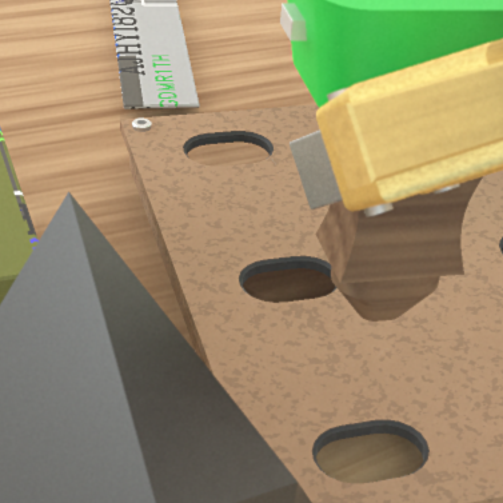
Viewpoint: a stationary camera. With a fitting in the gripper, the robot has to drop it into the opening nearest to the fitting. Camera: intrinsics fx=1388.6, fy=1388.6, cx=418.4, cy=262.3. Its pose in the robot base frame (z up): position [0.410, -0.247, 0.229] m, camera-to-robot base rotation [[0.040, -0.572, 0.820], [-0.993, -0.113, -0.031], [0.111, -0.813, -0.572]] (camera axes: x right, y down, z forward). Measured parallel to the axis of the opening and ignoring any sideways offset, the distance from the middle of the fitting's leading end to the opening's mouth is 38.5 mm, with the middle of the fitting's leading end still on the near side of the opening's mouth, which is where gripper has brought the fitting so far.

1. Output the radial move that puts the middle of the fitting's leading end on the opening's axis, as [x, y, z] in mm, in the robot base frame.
[-0.8, -1.9, 0.0]
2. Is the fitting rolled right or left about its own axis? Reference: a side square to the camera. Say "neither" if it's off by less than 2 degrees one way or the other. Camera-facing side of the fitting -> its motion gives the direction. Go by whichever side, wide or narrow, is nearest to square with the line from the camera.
Right
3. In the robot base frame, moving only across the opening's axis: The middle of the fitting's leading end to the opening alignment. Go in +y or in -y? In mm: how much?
-y, 2 mm
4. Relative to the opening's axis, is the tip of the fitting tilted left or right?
Left
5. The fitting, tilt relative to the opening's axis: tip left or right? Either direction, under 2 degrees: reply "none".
Left
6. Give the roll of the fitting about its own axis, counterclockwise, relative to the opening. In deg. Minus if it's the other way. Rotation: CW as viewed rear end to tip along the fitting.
-1
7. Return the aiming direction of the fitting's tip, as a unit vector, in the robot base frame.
[-0.02, 0.05, -1.00]
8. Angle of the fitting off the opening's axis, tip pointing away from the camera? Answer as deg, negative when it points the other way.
-1
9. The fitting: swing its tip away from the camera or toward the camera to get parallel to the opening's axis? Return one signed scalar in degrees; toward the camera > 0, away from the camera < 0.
-1
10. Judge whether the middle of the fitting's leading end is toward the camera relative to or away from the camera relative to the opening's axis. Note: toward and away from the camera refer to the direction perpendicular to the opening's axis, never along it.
Away
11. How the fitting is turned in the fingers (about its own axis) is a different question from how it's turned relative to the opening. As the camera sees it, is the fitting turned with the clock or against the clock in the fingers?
with
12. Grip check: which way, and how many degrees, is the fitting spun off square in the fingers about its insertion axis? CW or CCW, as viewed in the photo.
CW 22°
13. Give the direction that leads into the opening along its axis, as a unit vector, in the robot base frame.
[0.00, 0.00, -1.00]
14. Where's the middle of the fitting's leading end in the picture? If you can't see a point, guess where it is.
[379, 311]
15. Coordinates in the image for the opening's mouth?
[371, 450]
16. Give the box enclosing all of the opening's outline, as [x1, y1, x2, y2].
[316, 422, 424, 480]
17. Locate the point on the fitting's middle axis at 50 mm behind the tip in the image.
[417, 101]
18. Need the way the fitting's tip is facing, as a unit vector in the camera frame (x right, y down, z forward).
[-0.16, 0.82, 0.55]
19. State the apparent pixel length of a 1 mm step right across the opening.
4.4
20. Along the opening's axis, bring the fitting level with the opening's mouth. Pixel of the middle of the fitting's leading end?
[362, 447]
